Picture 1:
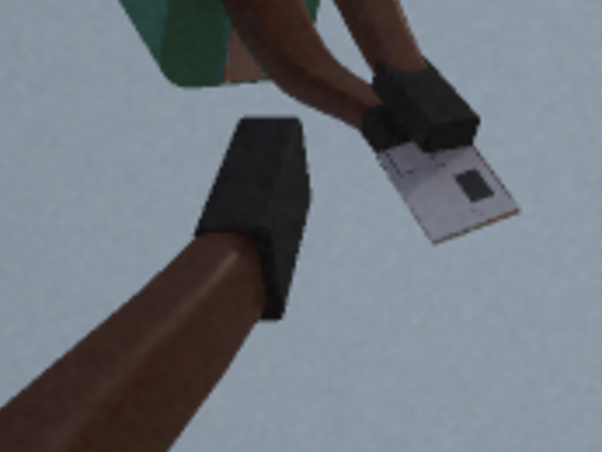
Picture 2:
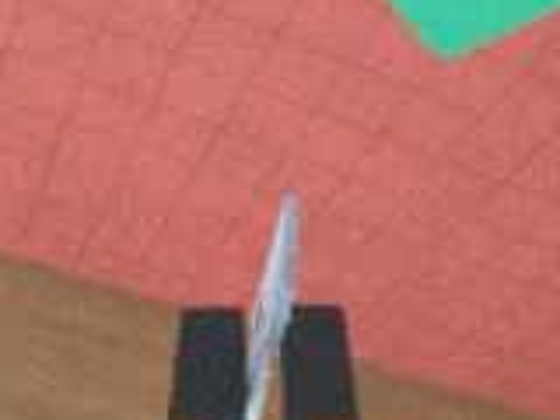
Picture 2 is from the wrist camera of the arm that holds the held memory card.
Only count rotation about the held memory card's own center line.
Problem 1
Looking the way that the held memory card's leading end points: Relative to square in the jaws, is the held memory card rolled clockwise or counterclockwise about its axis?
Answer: Clockwise
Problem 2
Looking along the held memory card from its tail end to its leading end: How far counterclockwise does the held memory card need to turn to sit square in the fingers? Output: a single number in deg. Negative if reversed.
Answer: 15
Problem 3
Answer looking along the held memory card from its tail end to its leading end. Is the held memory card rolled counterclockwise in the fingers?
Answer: No
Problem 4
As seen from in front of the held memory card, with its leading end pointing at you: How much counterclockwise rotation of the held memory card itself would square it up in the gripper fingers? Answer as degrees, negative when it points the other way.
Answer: -15
